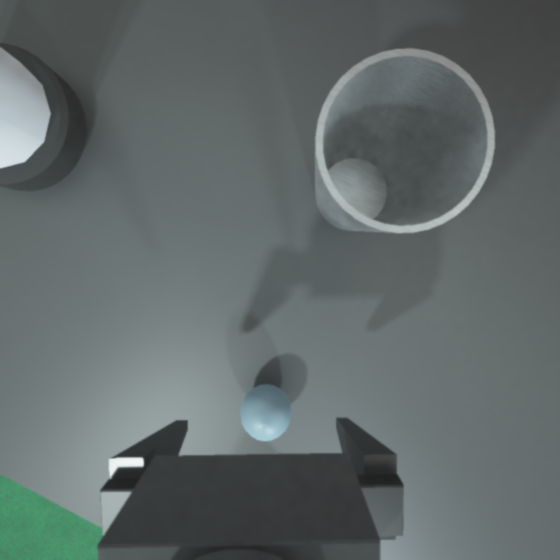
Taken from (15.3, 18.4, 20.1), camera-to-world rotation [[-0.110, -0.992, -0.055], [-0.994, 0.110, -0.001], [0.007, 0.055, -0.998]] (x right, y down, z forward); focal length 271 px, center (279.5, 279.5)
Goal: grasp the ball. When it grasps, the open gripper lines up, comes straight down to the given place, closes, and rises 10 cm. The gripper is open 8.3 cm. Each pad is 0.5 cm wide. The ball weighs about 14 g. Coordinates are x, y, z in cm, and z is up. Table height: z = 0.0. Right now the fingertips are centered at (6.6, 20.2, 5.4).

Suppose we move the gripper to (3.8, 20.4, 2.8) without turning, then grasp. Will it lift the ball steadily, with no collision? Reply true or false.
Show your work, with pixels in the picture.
Open fingertips: (203, 441) and (328, 439)
Their height above the table: 2.8 cm
Way in: clear.
The fingers overlap it by 0.3 cm from their tips.
They meet a corner or a slope.
That's too steep for friction to hold.
Answer: false
